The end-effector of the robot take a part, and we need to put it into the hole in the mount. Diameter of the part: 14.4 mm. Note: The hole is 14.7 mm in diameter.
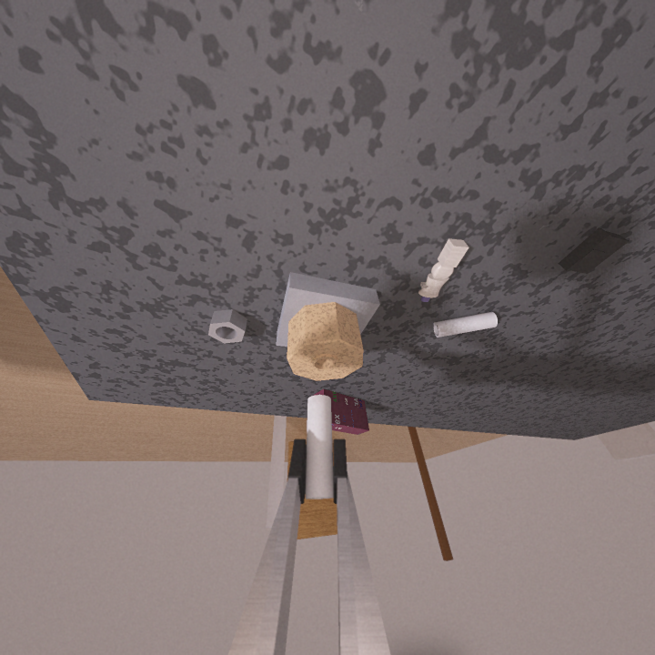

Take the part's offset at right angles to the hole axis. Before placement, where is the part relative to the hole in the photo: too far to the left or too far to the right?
It's too far to the left.
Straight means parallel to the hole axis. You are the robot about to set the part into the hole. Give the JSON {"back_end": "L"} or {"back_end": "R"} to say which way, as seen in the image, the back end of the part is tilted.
{"back_end": "L"}
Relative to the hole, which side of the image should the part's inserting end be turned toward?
Left
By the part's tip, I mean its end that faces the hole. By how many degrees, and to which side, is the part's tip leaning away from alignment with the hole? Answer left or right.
2 degrees, right
